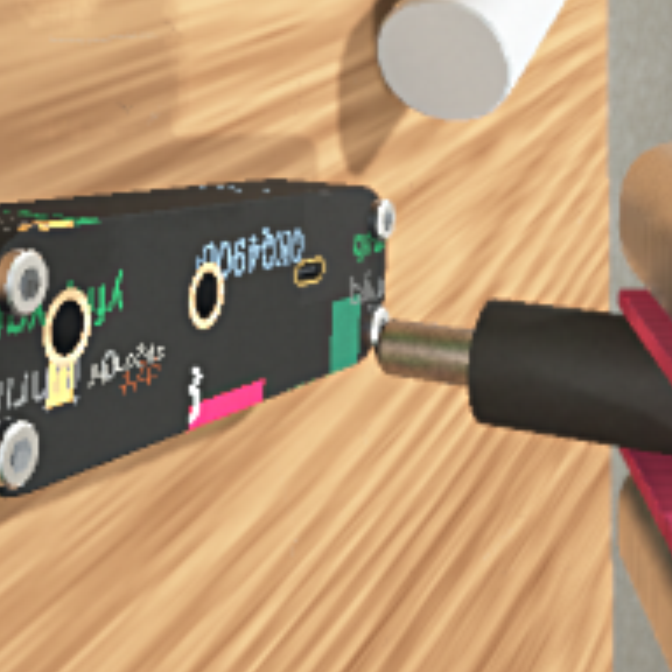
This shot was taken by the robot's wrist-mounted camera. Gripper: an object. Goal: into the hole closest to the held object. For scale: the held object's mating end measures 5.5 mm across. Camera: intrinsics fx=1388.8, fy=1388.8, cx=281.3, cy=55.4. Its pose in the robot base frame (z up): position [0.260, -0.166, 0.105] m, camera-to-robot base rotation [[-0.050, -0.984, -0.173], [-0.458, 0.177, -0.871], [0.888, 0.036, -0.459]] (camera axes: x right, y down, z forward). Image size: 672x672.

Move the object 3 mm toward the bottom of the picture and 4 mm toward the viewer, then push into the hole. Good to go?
Yes. It's already straight, so go ahead.
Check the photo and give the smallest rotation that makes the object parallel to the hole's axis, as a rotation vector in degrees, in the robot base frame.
[0, 0, 0]
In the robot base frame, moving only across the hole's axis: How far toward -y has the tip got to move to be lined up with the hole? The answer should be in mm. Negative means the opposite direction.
-5
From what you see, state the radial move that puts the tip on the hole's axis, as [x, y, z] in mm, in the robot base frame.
[-1.1, 4.6, 0.0]
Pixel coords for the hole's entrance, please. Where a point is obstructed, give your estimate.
(67, 327)
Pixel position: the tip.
(382, 345)
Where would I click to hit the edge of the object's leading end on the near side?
(375, 344)
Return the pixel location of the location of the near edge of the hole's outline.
(50, 325)
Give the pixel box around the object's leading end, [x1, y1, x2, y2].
[375, 326, 390, 365]
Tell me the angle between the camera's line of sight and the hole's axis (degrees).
55 degrees
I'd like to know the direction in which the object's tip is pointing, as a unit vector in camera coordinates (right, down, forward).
[-0.89, -0.04, 0.46]
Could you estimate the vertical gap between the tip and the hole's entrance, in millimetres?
35 mm
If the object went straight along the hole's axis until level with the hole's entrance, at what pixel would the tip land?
(91, 303)
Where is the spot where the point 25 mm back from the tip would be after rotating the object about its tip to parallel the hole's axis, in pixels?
(635, 381)
